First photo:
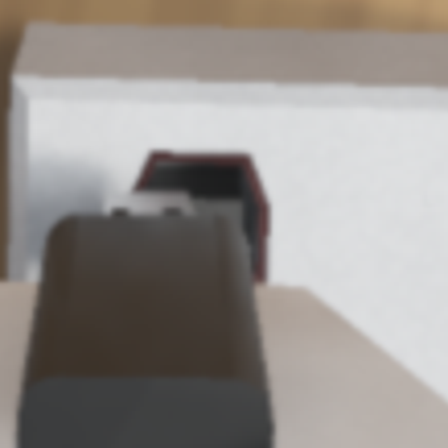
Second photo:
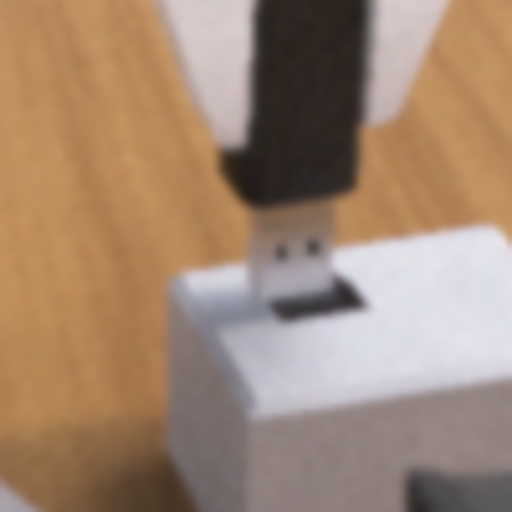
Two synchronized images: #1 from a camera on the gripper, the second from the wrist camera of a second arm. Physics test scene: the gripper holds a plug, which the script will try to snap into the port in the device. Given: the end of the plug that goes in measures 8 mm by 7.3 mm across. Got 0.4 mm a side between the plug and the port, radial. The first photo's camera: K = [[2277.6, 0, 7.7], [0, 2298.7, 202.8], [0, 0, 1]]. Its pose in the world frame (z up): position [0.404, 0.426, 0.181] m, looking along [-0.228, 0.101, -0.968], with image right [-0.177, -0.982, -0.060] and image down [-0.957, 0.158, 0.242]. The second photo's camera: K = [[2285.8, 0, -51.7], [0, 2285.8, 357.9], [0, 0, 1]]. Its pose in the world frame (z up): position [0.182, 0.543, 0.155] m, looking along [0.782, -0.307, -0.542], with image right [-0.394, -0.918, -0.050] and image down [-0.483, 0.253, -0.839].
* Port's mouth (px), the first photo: (197, 217)
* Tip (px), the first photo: (145, 242)
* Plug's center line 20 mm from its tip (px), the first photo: (145, 327)
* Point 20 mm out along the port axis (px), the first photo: (204, 298)
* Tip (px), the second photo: (283, 280)
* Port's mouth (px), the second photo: (311, 294)
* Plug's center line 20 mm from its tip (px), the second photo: (289, 112)
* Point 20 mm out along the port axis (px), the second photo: (318, 129)
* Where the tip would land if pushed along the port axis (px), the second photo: (282, 304)
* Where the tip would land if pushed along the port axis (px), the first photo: (145, 231)
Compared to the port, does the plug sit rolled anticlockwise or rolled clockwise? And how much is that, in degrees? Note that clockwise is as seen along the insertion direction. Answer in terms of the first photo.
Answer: 1 deg anticlockwise
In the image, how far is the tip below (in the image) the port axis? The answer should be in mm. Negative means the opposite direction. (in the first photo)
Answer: 1.1
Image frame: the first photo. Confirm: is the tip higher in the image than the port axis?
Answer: No
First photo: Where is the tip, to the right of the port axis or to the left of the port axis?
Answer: Left
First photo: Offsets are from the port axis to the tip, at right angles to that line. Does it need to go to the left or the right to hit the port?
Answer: right
